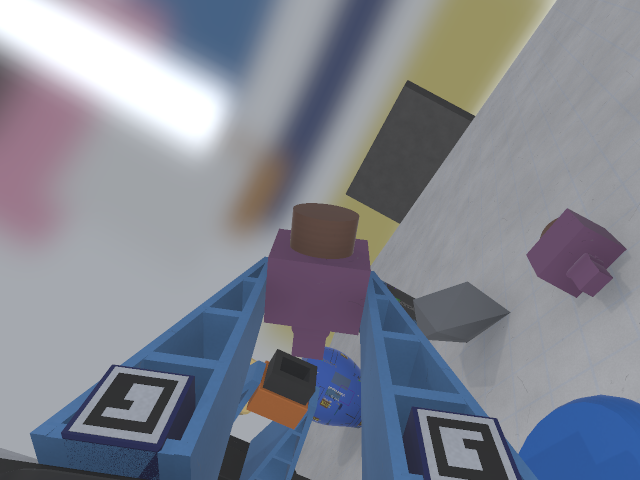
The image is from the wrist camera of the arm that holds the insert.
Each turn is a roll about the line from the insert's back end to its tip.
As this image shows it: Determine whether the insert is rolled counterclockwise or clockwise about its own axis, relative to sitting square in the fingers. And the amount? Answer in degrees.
0°
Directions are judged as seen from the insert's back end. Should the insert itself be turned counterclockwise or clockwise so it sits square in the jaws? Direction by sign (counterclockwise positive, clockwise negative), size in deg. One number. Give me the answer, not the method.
0
